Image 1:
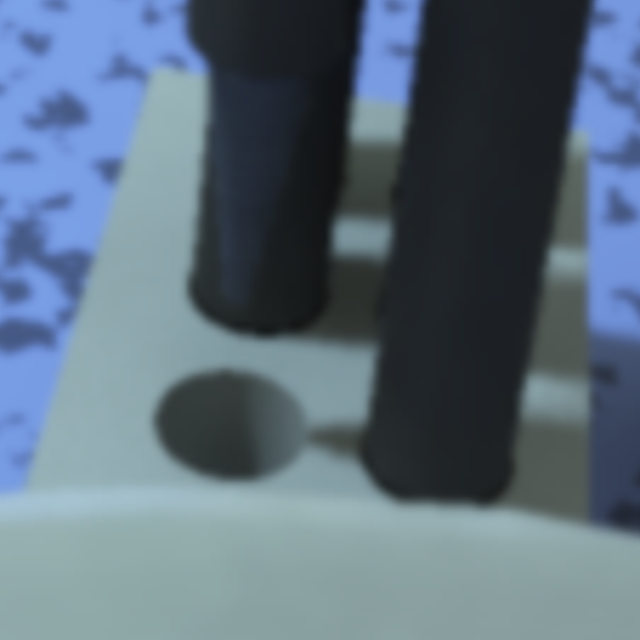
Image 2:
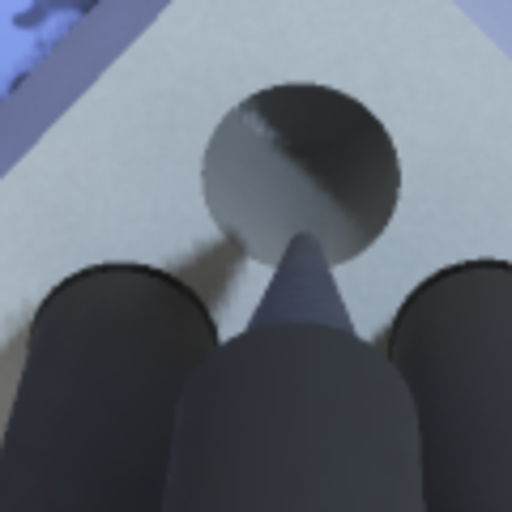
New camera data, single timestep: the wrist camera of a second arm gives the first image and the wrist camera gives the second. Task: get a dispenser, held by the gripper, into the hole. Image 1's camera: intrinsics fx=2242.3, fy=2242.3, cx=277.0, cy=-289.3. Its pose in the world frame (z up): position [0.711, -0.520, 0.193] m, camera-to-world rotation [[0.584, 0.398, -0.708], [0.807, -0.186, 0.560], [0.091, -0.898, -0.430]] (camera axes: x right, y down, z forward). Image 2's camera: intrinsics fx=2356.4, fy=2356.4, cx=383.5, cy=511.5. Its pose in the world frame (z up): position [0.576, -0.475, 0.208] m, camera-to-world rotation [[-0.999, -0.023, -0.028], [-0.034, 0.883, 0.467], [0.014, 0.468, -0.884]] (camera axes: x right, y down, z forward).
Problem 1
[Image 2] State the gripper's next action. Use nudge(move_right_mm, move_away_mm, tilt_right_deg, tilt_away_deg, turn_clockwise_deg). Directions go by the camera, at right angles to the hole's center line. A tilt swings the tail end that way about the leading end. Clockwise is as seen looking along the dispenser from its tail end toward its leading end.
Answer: nudge(-0.5, 0.6, 0, 0, 0)

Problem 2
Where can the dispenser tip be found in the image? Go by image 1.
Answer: [237, 299]

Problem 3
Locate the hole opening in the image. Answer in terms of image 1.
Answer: [231, 423]

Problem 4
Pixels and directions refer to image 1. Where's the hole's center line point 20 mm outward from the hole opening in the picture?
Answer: [248, 264]

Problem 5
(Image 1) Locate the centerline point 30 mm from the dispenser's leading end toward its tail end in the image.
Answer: [264, 40]

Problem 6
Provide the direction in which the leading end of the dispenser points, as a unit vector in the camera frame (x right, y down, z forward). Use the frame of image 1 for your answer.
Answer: [-0.09, 0.90, 0.43]

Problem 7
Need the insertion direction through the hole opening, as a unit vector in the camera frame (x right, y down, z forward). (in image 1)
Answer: [-0.09, 0.90, 0.43]

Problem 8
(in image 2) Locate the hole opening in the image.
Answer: [301, 179]

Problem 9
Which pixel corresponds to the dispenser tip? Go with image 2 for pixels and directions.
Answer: [304, 246]

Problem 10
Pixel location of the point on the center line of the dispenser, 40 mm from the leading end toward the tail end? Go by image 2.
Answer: [293, 503]

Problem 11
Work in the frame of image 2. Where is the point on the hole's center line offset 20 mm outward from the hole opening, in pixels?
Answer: [296, 276]

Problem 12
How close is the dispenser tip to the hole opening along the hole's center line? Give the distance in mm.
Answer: 15.6 mm

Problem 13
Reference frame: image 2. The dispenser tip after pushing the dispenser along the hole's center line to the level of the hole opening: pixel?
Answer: [307, 172]

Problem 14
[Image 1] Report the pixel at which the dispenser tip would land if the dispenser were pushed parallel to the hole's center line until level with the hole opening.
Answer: [224, 422]
